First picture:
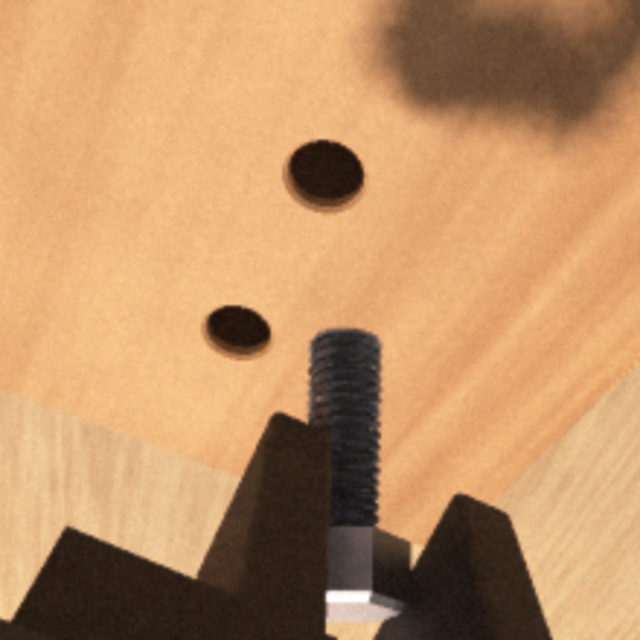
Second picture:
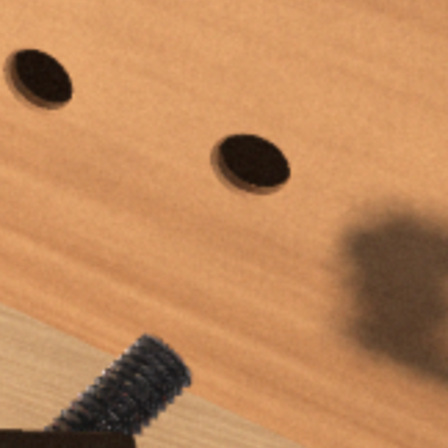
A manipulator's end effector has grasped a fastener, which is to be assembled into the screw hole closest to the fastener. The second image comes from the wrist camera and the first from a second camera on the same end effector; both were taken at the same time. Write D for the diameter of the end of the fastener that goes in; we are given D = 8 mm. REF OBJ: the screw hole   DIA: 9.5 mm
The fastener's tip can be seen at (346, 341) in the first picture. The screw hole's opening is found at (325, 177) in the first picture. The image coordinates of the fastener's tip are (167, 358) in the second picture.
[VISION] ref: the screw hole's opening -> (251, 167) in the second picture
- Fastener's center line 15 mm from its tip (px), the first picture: (342, 475)
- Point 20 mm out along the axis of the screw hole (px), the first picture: (304, 286)
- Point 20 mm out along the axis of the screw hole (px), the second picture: (187, 275)
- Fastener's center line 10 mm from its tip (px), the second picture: (104, 418)
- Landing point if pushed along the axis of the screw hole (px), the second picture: (255, 201)
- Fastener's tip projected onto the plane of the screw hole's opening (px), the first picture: (369, 183)
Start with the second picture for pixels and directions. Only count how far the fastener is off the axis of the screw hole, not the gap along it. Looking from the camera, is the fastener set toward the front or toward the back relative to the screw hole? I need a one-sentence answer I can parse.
It is set toward the back.
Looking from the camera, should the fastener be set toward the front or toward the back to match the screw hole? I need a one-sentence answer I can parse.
It should be set toward the front.
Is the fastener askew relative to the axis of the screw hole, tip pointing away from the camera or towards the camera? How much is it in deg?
16.0 deg towards
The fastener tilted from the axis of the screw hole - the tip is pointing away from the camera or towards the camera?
Towards
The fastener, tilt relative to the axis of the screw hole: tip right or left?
Right
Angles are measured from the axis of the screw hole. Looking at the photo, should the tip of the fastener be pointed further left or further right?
It should be pointed further left.
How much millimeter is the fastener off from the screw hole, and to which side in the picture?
2.6 mm to the right
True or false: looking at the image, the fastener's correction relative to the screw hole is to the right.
False
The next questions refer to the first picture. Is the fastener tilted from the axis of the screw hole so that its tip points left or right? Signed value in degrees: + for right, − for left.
-7.1
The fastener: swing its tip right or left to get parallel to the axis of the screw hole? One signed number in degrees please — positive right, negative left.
7.1
